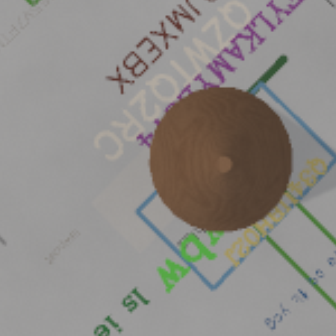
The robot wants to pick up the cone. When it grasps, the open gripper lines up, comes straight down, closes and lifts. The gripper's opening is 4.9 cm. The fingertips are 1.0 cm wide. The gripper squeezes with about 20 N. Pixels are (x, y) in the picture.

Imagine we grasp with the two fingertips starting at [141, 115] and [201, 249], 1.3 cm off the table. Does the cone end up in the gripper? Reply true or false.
false
